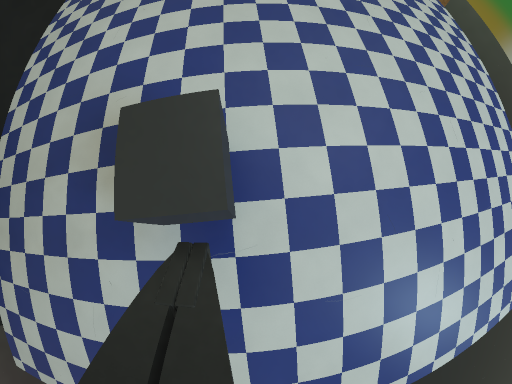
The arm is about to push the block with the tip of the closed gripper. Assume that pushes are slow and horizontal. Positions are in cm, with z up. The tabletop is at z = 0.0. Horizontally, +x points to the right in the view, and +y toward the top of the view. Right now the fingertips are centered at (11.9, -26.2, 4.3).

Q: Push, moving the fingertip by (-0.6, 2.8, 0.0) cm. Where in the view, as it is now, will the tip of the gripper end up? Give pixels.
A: (185, 199)

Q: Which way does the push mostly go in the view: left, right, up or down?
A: up

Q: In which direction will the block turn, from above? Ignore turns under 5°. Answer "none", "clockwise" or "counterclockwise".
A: none
